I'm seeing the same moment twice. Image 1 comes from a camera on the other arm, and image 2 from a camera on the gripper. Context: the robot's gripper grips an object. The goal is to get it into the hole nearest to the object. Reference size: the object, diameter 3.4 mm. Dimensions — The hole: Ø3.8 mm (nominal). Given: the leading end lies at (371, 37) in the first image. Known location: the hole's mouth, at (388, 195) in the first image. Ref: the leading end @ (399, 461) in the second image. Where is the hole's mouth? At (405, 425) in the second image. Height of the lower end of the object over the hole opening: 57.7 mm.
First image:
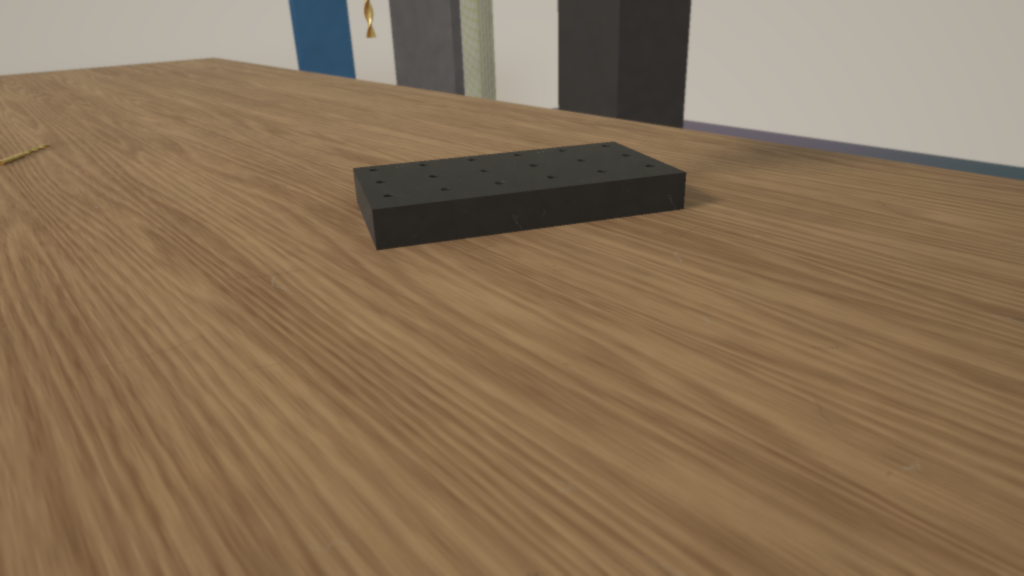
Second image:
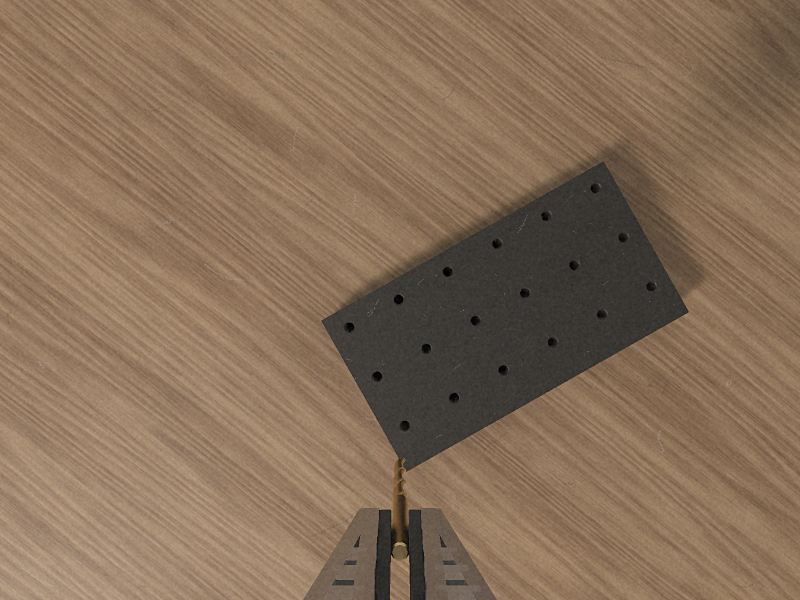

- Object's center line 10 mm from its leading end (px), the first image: (368, 7)
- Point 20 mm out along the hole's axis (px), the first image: (383, 144)
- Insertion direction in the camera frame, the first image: [0.03, 0.92, 0.40]
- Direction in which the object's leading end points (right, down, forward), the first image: [0.03, 0.92, 0.40]
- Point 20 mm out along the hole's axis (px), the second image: (405, 439)
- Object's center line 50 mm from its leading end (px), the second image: (399, 549)
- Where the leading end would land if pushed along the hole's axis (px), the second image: (399, 414)
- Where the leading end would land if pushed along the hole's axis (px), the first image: (388, 192)

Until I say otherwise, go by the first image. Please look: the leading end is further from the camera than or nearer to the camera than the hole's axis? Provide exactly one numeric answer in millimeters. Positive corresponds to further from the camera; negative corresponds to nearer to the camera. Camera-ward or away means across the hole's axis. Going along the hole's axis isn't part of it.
+4.9

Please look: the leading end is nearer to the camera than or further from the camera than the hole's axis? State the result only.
Further
